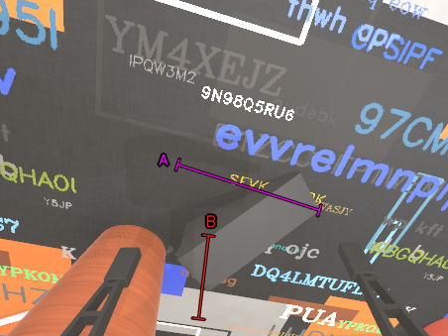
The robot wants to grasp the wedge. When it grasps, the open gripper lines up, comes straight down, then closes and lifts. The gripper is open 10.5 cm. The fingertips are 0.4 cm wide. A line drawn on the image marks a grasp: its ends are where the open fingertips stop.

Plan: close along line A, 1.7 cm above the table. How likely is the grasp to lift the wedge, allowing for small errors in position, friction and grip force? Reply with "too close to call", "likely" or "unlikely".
unlikely
